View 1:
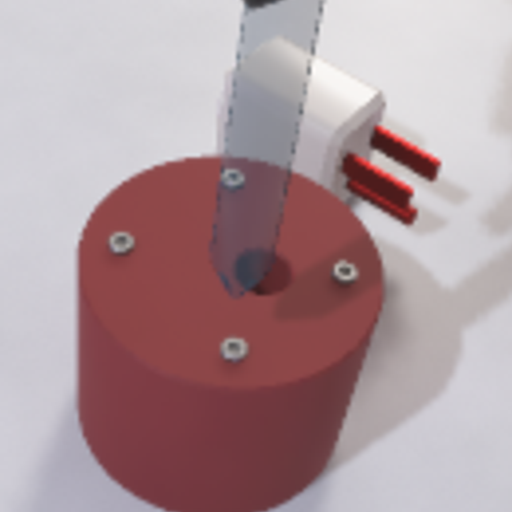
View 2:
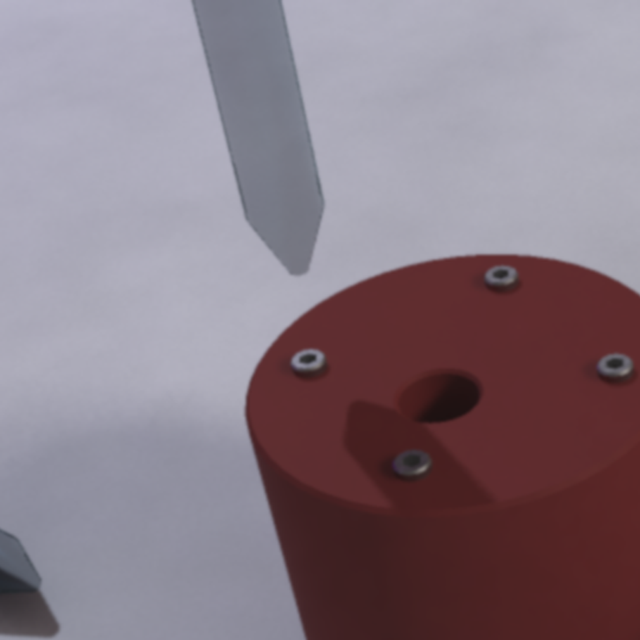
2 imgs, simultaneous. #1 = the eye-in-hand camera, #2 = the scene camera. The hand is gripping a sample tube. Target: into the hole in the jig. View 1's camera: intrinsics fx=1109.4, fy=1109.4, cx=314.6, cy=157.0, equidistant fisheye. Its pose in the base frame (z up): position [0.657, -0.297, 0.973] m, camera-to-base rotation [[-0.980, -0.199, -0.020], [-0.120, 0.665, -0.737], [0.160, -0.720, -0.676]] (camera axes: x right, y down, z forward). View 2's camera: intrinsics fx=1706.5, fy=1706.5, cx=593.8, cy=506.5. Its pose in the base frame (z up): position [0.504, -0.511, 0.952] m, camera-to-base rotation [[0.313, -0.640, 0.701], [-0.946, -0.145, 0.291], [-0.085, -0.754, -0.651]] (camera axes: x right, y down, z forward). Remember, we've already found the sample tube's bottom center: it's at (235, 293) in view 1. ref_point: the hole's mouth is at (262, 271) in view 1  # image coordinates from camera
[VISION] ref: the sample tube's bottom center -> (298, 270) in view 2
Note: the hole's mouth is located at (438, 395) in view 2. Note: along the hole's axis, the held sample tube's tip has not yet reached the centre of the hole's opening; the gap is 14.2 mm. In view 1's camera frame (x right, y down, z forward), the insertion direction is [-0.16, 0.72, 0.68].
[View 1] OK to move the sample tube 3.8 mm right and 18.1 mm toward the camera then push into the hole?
Not yet. That move goes the wrong way. Move the sample tube 3.8 mm right and 18.1 mm away from the camera. Then guide it straight in.
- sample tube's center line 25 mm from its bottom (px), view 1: (254, 181)
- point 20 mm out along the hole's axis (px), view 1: (278, 192)
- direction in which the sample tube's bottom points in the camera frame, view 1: [-0.15, 0.72, 0.68]
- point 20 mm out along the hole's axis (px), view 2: (414, 260)
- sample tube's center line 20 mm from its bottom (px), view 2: (265, 126)
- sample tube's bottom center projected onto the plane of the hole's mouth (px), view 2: (320, 362)
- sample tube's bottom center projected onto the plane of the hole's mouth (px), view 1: (226, 346)
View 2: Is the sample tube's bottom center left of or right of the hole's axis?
left
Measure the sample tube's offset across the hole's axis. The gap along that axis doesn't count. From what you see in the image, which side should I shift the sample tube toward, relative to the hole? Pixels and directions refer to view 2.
The right
